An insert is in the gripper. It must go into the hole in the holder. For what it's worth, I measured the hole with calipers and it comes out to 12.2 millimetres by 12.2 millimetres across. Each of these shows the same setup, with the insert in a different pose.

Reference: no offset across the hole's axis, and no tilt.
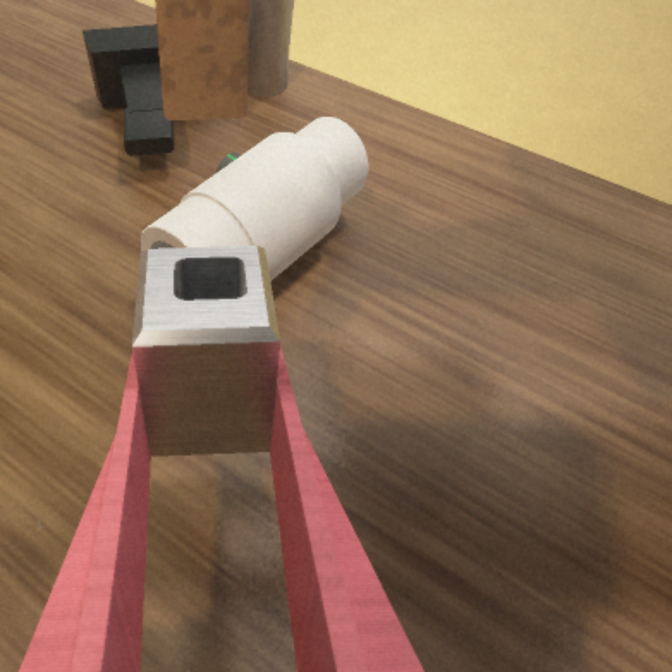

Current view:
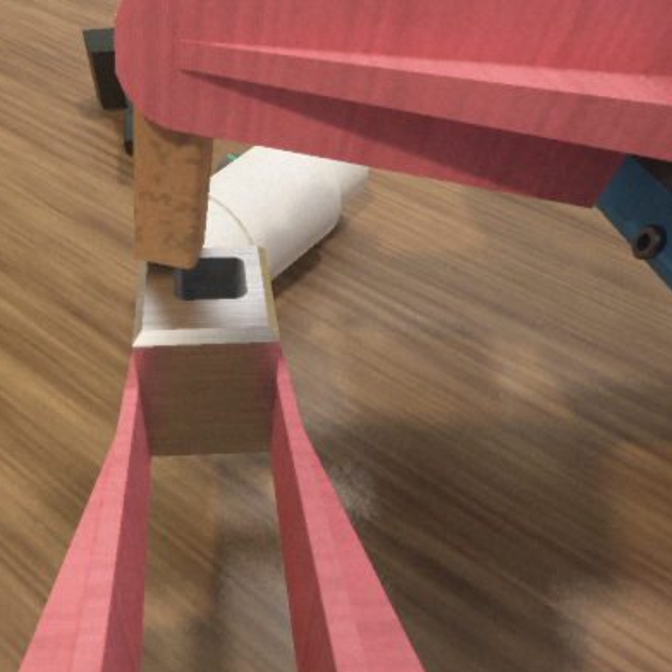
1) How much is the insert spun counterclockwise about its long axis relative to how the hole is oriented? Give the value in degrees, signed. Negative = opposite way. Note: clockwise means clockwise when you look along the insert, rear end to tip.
-13

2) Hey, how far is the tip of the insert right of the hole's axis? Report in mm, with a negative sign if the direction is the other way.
-6.5
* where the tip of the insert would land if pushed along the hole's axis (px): [171, 253]

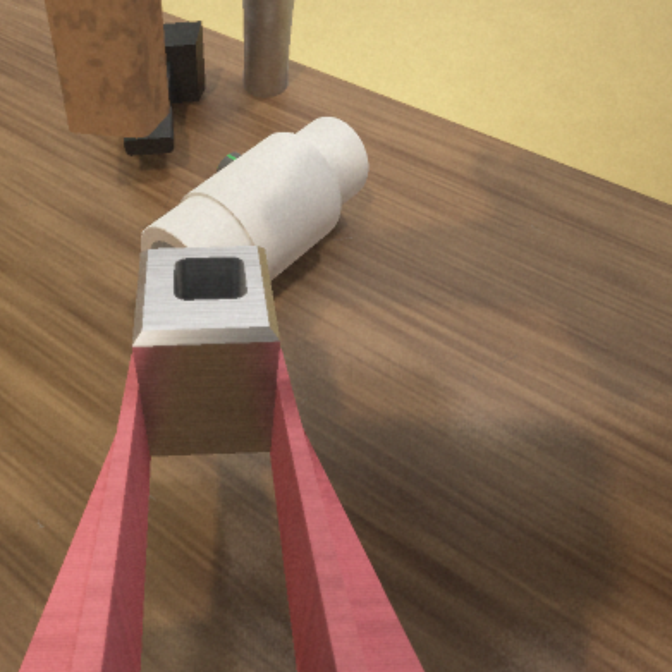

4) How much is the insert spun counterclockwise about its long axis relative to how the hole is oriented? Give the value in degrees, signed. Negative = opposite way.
-17

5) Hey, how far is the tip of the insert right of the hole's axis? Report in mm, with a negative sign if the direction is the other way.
-11.2
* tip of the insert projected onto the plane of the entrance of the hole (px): [143, 293]

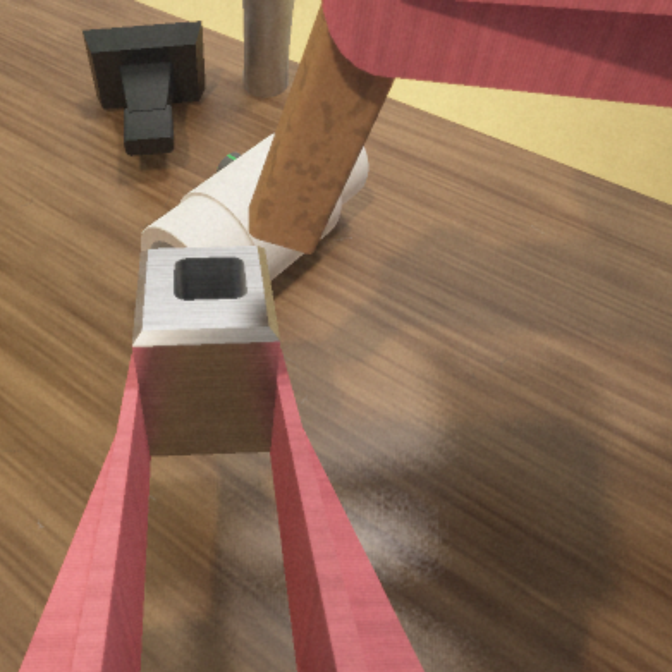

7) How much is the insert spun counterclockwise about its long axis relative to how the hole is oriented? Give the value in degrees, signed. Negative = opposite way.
-4

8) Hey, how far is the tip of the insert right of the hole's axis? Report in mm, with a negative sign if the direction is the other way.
+11.4
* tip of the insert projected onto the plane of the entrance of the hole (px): [277, 275]

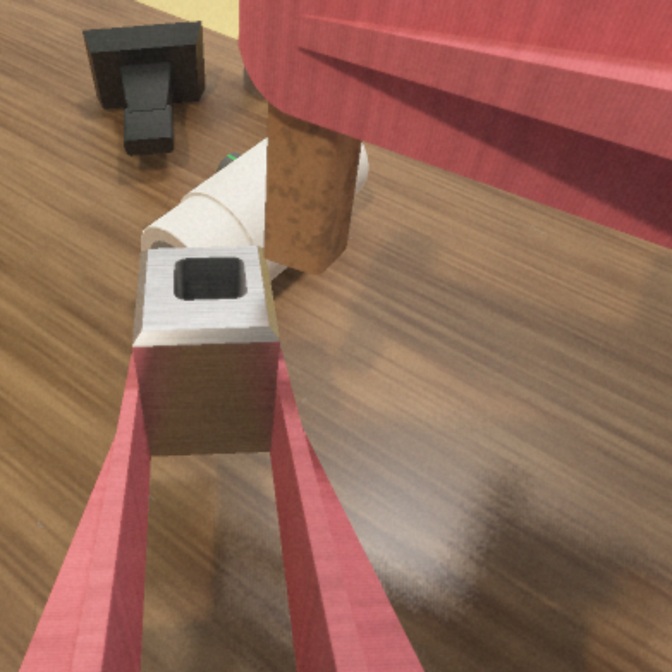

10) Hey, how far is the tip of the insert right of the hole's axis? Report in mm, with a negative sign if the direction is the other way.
+15.6
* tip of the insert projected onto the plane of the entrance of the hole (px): [302, 276]
